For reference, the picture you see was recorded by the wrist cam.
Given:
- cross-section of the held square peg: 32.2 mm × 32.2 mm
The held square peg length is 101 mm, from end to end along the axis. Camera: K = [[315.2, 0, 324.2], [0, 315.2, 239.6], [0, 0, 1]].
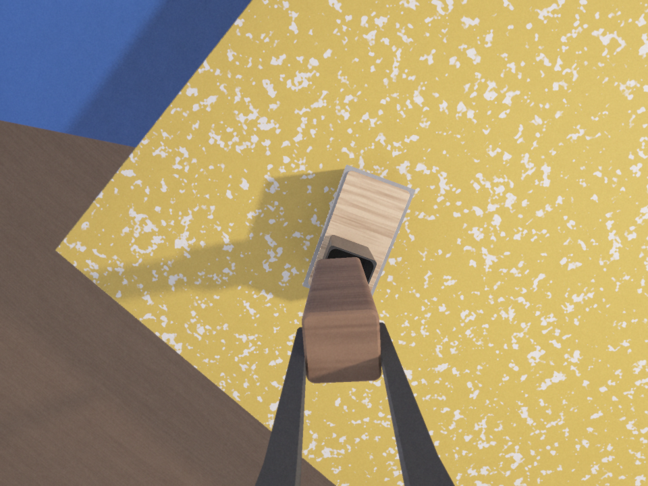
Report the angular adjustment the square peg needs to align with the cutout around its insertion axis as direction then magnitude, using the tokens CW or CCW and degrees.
CW 24

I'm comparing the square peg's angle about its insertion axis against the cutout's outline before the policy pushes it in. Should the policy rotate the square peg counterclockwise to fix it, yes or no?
No.

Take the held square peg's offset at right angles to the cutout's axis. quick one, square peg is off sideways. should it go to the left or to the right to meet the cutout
to the right
